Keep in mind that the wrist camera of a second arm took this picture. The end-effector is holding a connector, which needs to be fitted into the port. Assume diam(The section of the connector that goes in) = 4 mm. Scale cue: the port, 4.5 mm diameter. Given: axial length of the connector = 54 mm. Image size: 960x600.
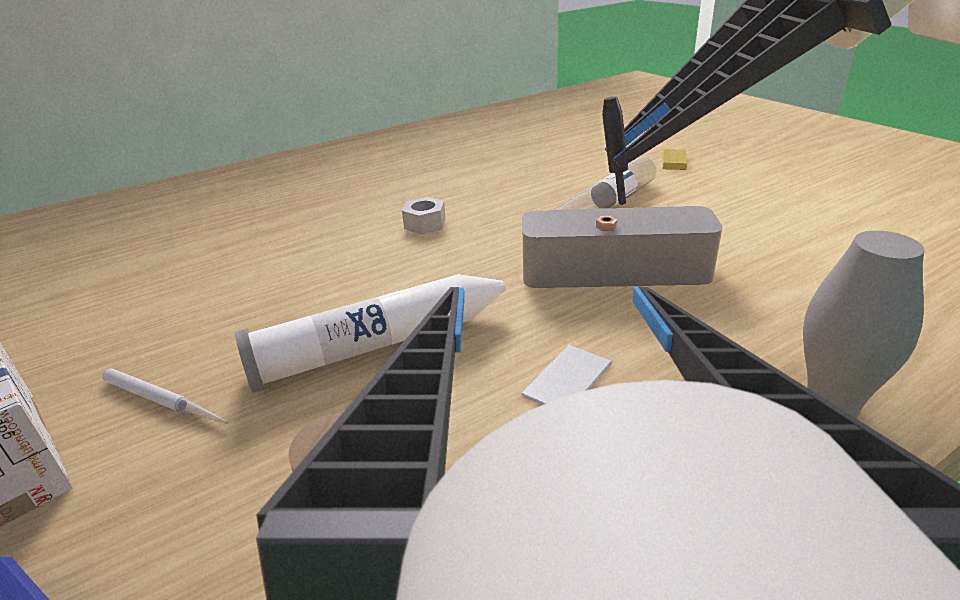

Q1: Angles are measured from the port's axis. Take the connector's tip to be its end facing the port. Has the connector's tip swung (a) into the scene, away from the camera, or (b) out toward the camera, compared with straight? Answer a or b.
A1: b

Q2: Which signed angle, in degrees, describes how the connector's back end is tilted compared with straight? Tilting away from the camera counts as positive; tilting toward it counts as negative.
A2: +4°

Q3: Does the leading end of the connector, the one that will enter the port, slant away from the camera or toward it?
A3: toward

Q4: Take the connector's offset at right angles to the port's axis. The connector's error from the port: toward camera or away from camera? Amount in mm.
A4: Away from camera, 3 mm.

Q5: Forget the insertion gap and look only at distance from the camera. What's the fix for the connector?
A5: Move it toward the camera.

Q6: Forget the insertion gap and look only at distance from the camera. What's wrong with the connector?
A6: Too far from the camera.

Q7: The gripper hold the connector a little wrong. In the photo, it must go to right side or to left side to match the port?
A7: Left side

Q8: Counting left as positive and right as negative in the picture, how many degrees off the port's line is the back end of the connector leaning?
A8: 10°

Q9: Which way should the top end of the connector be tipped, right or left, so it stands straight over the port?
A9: It should be tipped right.

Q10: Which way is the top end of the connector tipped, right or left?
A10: It's tipped left.
